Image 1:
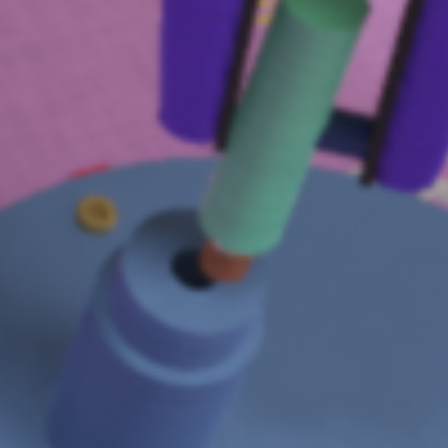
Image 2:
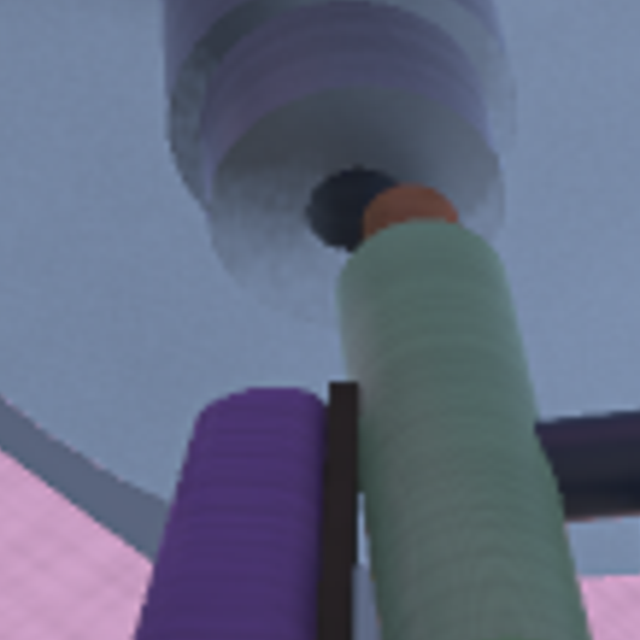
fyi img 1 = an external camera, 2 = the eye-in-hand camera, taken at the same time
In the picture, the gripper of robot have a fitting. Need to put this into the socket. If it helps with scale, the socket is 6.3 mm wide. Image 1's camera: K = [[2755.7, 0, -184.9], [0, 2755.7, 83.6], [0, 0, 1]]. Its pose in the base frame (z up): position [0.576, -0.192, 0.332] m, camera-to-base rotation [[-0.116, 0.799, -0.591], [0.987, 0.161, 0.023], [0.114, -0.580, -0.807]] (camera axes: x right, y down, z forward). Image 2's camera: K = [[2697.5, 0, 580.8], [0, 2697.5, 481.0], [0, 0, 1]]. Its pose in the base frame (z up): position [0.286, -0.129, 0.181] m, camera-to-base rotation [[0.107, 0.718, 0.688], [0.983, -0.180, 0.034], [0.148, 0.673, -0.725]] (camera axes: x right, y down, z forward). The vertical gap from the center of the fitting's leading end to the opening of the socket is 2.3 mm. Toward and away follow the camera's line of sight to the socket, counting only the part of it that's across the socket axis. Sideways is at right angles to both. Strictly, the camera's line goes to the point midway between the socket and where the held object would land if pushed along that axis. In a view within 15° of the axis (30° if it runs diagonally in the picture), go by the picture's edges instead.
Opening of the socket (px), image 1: (195, 269)
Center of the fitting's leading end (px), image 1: (223, 264)
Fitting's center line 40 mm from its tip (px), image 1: (309, 42)
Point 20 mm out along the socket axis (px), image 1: (233, 180)
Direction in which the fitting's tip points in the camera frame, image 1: [-0.14, 0.68, 0.72]
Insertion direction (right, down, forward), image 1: [-0.11, 0.58, 0.81]
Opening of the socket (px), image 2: (357, 210)
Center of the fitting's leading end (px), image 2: (409, 225)
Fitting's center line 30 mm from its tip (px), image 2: (462, 512)
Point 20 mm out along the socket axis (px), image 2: (388, 425)
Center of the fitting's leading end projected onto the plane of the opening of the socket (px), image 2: (406, 203)
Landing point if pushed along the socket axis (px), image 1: (219, 274)

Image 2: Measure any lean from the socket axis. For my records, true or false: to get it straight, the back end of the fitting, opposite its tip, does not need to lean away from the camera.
False

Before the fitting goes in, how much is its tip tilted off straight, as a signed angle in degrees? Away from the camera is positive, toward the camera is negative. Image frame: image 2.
+7°

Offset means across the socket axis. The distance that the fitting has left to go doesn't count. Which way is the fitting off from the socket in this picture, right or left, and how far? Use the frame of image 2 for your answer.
Right, 3 mm

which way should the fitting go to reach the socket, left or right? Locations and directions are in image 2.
left
